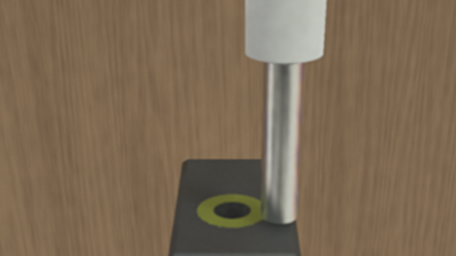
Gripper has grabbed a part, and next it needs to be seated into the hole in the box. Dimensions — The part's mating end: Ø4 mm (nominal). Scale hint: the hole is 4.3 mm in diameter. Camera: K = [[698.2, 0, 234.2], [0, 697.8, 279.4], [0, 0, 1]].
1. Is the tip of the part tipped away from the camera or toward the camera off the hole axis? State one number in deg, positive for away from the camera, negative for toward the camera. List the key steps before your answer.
Tip at [278, 219]
20 mm back along its center line: [284, 31]
If it were straight, that would be at [286, 31]
The difference has a component of 0.8 px away from the camera
At about 2.7 px/mm, that's 0.8 / 2.7 = 0.3 mm
Its tail end leans asin(0.3 / 20) = 1° that way, so its tip points toward the camera
Answer: -1
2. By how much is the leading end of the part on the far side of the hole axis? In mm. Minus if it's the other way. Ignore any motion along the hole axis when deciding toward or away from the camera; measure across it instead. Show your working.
Tip at [278, 219], hole at [232, 210]
Gap along the axis ≈ 0.2 mm
Pushed straight in, it lands at [278, 221]
Its miss has a component of 10.1 px toward the camera
Scale that way ≈ 4.25 px/mm
Offset = 10.1 / 4.25 = 2.4 mm
Answer: -2.4
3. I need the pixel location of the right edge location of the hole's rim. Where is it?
[251, 210]
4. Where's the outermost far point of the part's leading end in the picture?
[278, 214]
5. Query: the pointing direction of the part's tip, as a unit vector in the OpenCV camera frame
[0.01, 0.84, 0.54]
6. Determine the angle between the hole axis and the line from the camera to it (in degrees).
62
